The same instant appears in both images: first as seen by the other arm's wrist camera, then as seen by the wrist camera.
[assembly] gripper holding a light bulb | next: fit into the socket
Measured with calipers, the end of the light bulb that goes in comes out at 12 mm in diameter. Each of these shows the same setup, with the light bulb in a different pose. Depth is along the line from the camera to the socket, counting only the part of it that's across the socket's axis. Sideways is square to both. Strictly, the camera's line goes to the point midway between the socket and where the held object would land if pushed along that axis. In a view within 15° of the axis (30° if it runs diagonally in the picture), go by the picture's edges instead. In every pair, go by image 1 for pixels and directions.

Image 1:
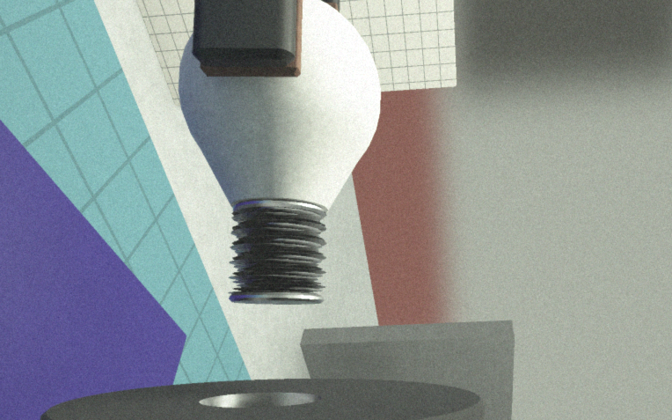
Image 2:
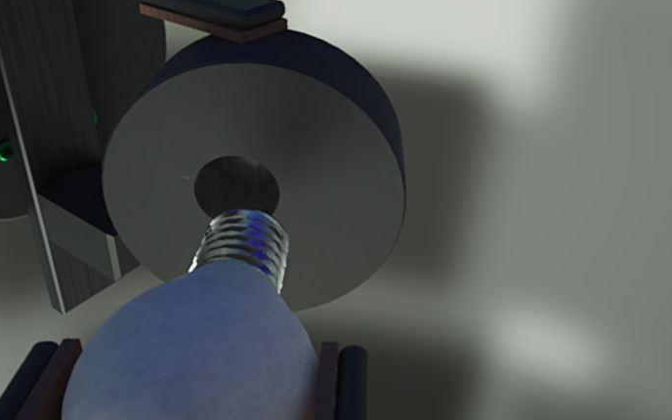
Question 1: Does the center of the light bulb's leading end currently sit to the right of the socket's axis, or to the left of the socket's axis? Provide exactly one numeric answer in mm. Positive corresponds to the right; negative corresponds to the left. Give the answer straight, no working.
1
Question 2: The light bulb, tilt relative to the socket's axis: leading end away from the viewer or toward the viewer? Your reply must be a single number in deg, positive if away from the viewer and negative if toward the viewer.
0
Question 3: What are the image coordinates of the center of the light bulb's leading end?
(277, 302)
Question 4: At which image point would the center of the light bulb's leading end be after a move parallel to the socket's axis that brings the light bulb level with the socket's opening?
(274, 395)
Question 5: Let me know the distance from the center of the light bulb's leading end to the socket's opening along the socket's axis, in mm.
11

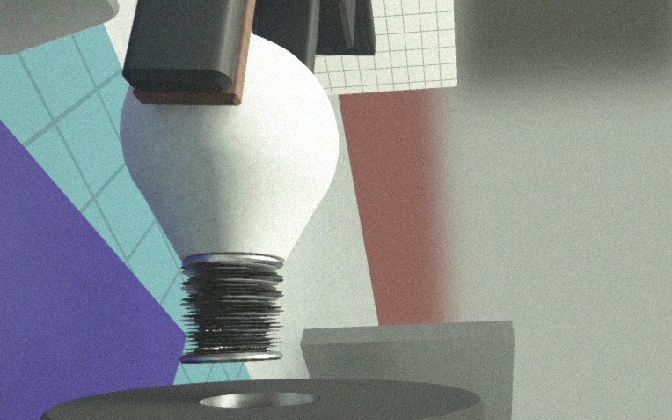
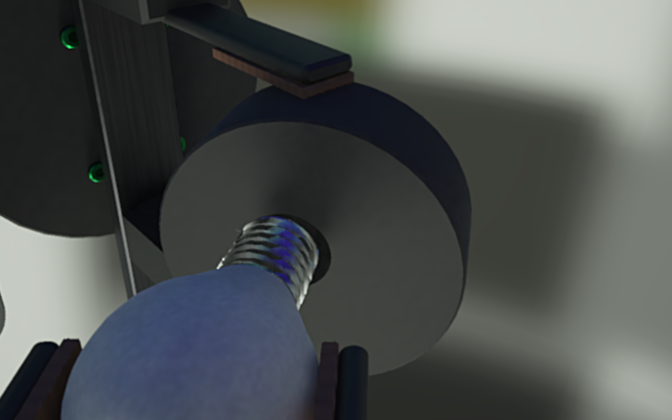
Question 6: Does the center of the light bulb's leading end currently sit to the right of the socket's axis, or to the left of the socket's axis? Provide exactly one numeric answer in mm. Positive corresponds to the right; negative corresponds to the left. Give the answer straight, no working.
-3
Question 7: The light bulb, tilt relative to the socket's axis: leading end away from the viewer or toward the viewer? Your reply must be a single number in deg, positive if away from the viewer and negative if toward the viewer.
-2
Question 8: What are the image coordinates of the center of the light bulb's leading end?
(232, 361)
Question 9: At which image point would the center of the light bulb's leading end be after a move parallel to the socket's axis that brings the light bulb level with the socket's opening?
(230, 398)
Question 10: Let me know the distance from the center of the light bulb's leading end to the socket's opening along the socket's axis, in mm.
4

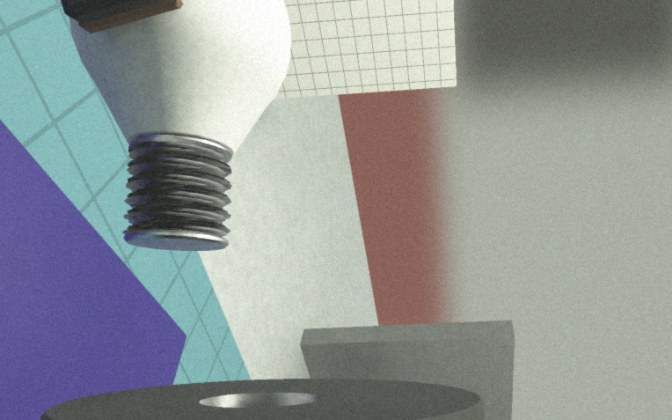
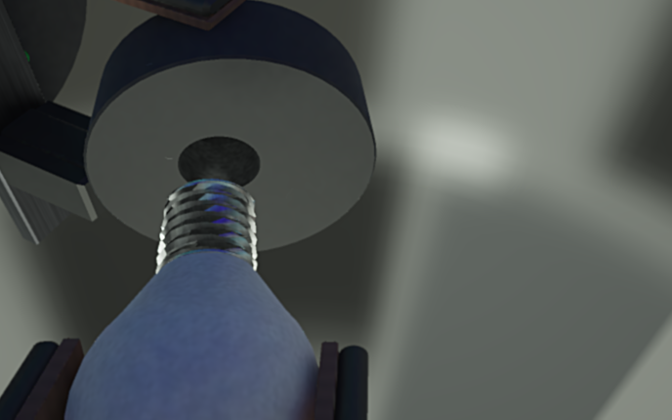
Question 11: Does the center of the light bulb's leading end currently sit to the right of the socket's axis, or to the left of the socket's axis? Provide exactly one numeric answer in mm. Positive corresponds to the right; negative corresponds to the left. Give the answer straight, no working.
-10
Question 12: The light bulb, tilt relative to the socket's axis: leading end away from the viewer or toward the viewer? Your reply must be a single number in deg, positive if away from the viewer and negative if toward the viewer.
0
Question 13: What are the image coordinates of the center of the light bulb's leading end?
(177, 245)
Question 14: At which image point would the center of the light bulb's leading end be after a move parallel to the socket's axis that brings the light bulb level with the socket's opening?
(169, 398)
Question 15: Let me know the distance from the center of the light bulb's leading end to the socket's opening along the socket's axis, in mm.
18

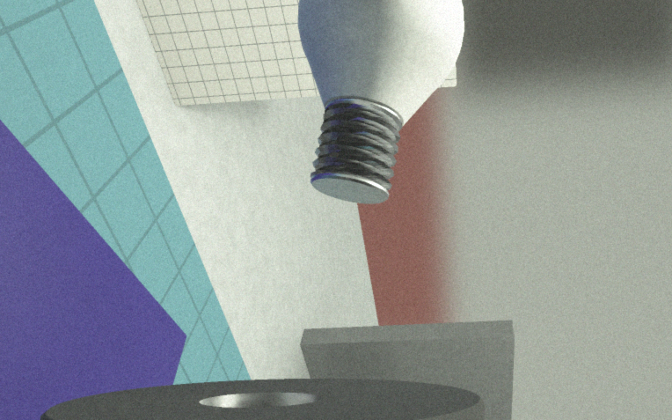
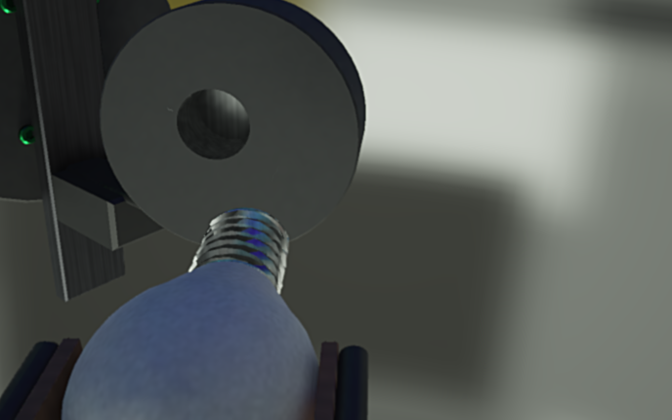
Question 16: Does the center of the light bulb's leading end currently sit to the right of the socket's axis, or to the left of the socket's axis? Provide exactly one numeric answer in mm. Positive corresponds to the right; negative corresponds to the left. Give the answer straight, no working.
10
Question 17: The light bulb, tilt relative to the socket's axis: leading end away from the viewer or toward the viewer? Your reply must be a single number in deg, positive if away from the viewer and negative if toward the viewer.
-1
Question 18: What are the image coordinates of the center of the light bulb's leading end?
(349, 191)
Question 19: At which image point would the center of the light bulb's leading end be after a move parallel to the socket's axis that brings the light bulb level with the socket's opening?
(346, 387)
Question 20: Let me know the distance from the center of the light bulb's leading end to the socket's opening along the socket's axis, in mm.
28

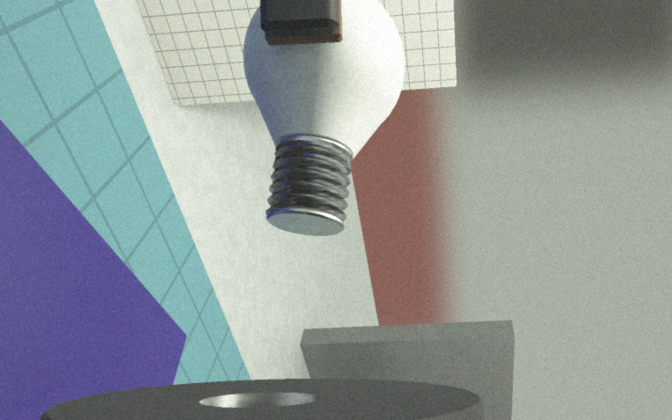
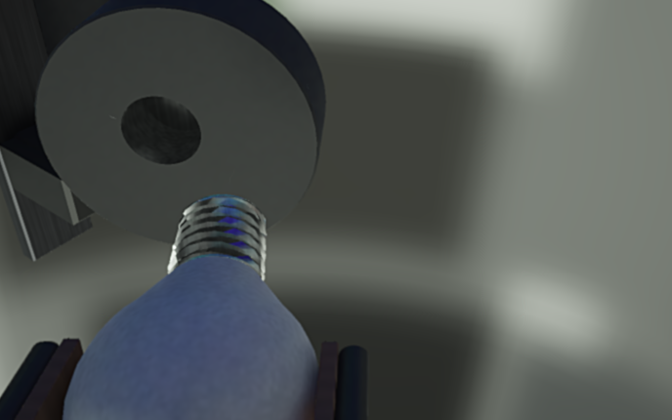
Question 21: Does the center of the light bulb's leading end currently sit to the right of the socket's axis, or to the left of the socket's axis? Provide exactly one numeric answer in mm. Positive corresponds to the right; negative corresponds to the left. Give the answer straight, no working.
5
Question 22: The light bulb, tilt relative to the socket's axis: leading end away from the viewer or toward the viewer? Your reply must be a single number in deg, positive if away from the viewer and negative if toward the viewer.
-6
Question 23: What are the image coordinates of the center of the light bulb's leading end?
(305, 225)
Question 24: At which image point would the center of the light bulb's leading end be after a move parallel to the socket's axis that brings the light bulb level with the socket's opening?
(301, 385)
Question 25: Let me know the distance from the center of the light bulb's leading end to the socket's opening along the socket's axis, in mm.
23

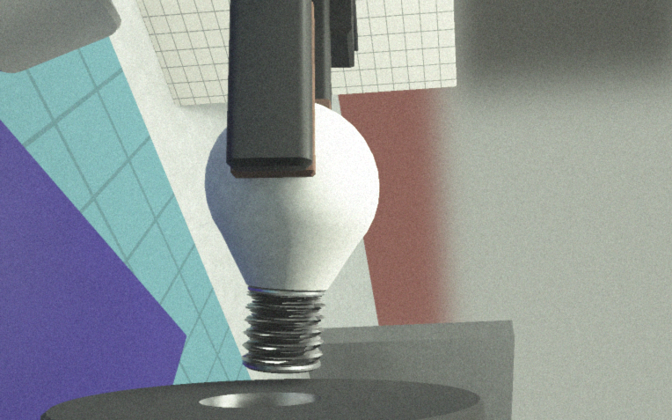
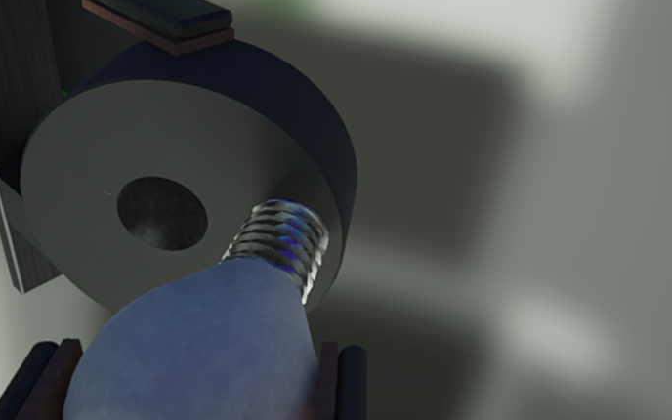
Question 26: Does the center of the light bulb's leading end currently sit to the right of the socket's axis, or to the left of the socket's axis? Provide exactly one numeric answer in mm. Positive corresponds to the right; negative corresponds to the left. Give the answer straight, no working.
2
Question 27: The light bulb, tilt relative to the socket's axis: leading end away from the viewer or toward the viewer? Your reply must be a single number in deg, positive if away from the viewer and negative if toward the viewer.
9
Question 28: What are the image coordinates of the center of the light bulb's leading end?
(281, 365)
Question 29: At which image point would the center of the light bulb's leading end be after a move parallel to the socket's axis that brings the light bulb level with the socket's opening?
(281, 382)
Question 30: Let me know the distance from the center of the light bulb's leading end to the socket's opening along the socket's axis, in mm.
3
